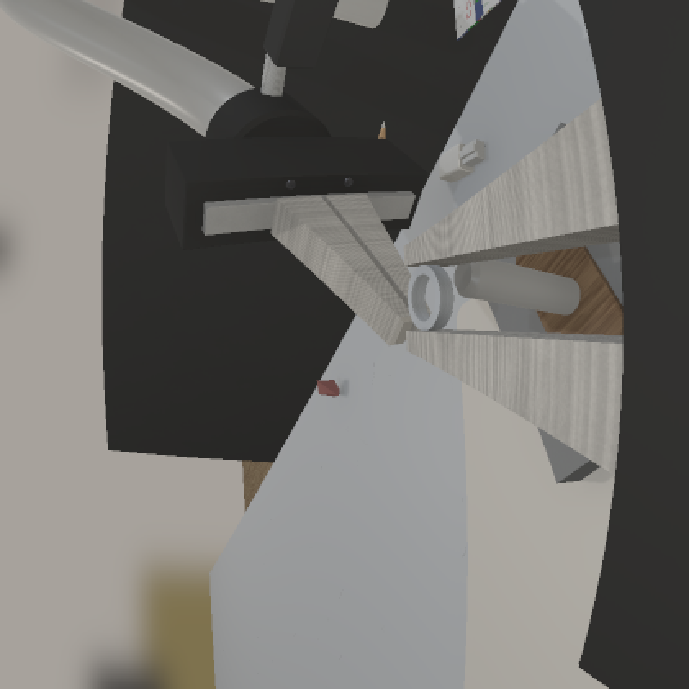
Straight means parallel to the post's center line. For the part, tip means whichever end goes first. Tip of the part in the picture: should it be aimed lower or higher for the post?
lower
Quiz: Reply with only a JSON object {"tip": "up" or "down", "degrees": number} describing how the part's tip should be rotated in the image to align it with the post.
{"tip": "down", "degrees": 8}
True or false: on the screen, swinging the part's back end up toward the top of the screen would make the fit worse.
False
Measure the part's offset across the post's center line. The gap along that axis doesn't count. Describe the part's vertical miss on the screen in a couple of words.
Too far down
